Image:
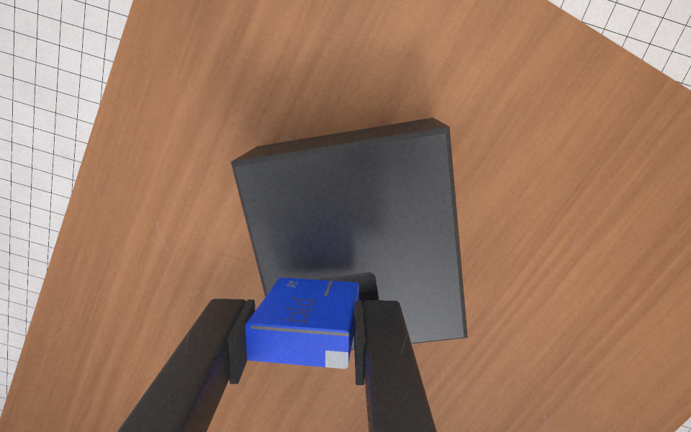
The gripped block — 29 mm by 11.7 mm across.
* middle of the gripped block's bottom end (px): [318, 295]
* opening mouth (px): [336, 293]
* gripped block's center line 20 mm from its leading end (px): [306, 322]
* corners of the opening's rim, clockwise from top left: [292, 281], [374, 271], [379, 304], [300, 314]
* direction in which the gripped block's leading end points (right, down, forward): [0.11, -0.23, 0.97]
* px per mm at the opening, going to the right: 2.6
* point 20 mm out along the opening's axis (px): [332, 322]
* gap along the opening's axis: 11.2 mm
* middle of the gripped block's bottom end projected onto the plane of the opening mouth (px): [321, 280]

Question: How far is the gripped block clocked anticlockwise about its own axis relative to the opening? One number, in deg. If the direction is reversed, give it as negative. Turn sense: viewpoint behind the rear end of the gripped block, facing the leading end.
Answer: -10.3

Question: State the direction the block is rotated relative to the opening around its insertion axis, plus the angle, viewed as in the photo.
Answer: clockwise, 10.3°

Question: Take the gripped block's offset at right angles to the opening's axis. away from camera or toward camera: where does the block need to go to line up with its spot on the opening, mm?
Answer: away from camera, 4.3 mm

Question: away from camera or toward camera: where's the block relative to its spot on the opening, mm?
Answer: toward camera, 4.3 mm

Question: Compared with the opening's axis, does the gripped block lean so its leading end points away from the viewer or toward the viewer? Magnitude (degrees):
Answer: 4.5° away

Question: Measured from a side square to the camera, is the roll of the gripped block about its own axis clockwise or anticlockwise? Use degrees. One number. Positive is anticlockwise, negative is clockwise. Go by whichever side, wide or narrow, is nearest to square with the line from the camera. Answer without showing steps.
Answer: 21.3
